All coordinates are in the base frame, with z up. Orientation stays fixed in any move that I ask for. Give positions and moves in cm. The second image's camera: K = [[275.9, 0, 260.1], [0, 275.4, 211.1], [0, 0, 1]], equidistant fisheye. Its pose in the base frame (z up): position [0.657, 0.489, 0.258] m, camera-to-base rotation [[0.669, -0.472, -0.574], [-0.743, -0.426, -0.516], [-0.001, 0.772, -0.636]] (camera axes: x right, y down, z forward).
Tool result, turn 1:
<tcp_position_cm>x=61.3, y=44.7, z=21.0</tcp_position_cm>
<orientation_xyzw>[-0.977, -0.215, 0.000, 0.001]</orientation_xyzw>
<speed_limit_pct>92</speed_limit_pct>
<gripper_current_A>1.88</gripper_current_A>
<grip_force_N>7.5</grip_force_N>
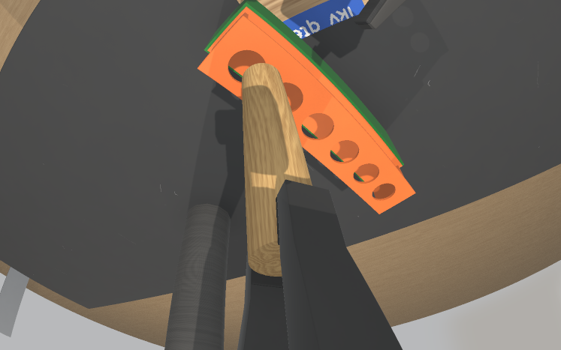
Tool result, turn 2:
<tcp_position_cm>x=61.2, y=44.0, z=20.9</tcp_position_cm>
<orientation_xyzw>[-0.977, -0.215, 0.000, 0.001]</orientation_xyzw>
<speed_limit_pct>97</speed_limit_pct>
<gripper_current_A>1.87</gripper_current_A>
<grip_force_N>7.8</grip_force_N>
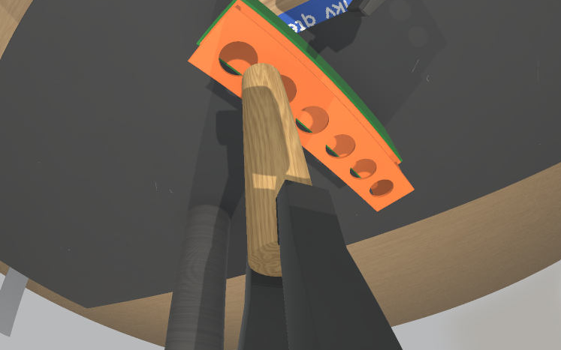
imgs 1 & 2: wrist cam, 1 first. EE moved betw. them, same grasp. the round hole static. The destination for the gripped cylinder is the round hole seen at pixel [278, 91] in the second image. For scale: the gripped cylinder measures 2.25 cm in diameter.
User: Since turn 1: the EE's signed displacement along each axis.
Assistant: x=-0.1, y=-0.7, z=-0.1
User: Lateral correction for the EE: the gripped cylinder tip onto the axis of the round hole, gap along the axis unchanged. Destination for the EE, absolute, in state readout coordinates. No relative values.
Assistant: x=61.1, y=42.5, z=20.9
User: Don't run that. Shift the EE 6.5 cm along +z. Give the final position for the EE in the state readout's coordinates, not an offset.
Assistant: x=61.2, y=44.0, z=27.4
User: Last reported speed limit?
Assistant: 97%
